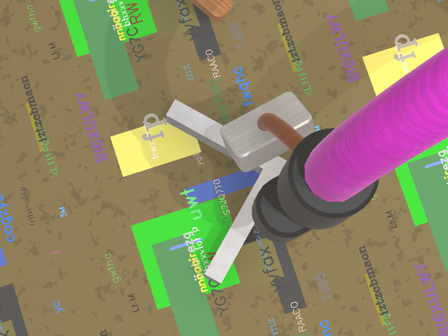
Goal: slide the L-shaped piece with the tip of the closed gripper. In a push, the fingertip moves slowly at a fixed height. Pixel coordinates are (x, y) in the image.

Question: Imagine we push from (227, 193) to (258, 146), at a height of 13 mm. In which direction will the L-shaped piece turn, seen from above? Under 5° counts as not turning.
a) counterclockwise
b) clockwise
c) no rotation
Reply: c
